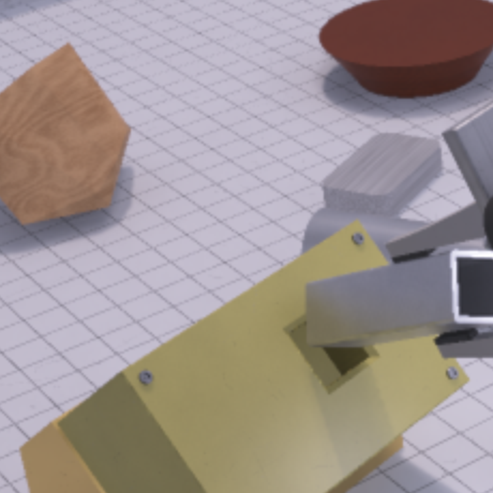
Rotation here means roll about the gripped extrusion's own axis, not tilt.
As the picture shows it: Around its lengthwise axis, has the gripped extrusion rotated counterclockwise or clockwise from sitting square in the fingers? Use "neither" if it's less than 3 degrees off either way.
clockwise
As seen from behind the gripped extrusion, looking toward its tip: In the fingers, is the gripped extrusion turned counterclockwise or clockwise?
clockwise
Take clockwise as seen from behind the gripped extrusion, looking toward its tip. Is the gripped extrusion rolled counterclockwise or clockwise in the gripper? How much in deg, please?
clockwise, 30 degrees
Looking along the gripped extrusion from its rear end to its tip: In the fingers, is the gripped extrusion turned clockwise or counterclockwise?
clockwise
